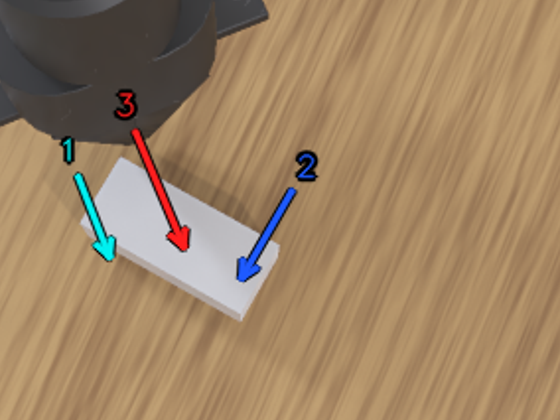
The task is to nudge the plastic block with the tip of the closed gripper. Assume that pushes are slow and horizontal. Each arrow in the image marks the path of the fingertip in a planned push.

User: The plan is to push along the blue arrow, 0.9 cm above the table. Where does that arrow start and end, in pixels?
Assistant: From (291, 190) to (241, 277)

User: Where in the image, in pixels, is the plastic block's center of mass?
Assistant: (181, 240)

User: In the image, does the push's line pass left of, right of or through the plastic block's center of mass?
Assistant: Right of it

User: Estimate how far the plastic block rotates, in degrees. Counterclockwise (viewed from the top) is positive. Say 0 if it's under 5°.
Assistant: -32
